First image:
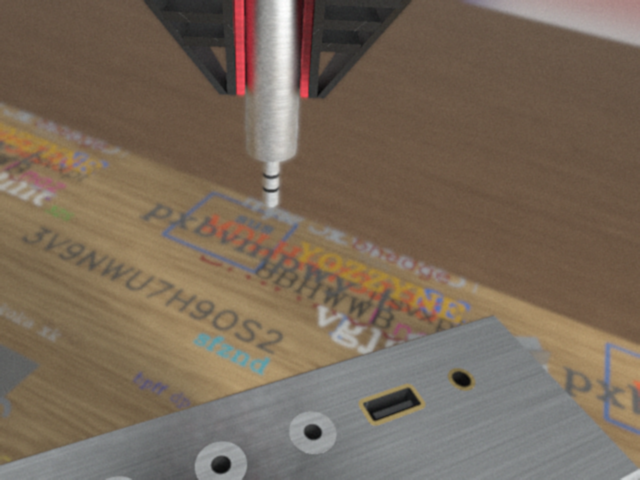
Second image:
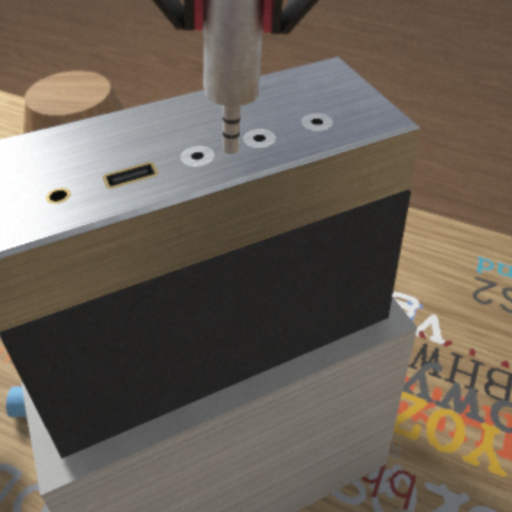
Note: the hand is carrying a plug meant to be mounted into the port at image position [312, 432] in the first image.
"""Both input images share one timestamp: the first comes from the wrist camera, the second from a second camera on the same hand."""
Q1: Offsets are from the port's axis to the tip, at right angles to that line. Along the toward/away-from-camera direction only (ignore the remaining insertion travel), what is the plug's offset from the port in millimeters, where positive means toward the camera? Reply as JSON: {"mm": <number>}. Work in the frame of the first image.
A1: {"mm": -35}
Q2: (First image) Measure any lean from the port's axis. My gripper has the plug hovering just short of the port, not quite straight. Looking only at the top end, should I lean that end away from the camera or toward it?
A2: Away from the camera.
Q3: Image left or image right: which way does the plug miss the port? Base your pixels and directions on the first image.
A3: Image left
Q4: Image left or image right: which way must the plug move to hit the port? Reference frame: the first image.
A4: Image right
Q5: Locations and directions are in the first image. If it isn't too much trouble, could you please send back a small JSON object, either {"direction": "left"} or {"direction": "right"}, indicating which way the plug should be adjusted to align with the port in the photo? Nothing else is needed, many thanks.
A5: {"direction": "right"}
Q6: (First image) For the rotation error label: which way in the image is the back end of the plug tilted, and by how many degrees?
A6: Left, 3.9°
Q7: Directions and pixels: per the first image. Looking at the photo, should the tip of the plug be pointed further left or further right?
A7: It should be pointed further left.
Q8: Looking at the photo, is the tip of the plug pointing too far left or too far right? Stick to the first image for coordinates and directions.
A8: It's pointing too far right.
